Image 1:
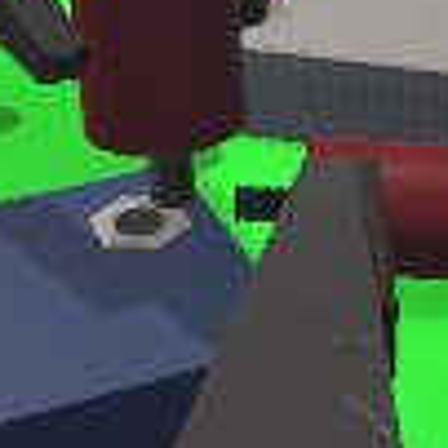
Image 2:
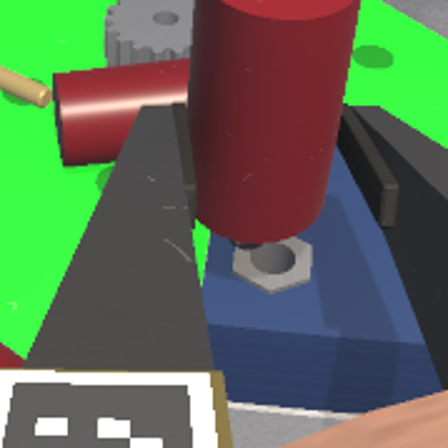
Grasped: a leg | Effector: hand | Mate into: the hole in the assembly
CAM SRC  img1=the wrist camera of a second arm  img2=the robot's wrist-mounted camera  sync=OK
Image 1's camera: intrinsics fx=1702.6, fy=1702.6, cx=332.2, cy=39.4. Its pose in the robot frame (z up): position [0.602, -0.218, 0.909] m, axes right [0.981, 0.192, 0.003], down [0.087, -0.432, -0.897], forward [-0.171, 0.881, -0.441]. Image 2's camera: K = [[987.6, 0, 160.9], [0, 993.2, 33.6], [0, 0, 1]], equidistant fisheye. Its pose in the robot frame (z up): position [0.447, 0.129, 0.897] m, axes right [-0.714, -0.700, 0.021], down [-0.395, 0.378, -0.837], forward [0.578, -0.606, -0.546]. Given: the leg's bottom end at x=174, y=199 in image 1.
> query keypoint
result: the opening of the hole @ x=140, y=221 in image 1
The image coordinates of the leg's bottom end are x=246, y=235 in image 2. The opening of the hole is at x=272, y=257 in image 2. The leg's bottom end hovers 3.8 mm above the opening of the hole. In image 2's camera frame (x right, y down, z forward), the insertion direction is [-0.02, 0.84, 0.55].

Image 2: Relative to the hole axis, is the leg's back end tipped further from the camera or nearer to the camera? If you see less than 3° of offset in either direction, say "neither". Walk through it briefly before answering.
If it were straight, the leg would be seen about 46° from end-on
It's seen about 40° from end-on
Its back end leans 46 - 40 = 6° nearer to the camera, so its lower end points further from the camera
Answer: Nearer
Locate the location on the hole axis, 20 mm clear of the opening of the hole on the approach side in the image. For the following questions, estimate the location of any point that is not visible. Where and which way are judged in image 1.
x=134, y=116
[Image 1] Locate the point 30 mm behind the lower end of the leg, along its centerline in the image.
x=157, y=32
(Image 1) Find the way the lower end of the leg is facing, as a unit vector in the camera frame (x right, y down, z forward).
[0.05, 0.93, 0.37]
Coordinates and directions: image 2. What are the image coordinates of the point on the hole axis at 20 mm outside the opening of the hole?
x=282, y=182
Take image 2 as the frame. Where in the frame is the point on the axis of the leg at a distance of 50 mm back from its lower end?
x=272, y=37
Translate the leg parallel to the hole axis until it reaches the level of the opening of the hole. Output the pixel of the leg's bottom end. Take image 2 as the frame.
x=245, y=249
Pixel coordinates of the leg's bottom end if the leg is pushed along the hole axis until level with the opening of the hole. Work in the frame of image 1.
x=174, y=218
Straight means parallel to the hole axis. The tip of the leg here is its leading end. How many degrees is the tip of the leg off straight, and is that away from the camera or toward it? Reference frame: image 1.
5°, toward the camera
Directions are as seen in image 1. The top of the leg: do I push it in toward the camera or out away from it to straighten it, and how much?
In toward the camera, 5 degrees
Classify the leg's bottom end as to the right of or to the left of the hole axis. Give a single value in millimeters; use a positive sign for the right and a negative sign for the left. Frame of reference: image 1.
5.8
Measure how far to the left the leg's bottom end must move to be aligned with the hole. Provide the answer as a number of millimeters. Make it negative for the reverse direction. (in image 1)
5.8
